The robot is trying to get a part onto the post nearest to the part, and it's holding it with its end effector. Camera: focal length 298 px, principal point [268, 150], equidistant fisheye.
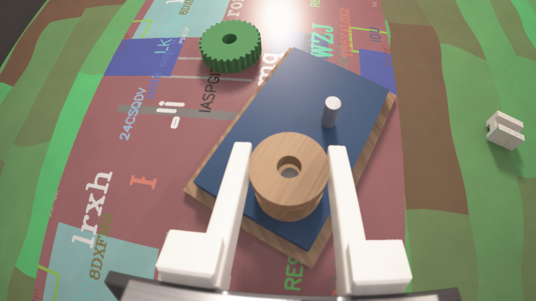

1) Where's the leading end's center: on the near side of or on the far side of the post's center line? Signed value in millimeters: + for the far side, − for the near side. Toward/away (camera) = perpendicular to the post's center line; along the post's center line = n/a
-0.1
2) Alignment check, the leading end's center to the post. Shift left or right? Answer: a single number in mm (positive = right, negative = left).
0.6
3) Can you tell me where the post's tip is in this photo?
[289, 175]
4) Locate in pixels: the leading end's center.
[288, 174]
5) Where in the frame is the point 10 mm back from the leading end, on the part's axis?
[289, 166]
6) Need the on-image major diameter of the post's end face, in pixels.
18 px
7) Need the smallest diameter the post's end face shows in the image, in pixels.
17 px
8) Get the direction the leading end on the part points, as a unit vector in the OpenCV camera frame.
[0.05, 0.47, 0.88]
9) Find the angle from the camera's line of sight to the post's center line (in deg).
21°
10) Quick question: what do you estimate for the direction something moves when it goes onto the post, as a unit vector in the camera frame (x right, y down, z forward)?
[0.04, 0.43, 0.90]
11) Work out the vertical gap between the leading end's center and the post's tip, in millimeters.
2.2 mm
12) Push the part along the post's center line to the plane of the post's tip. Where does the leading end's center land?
[288, 176]
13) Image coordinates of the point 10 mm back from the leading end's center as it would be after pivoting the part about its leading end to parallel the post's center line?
[289, 167]
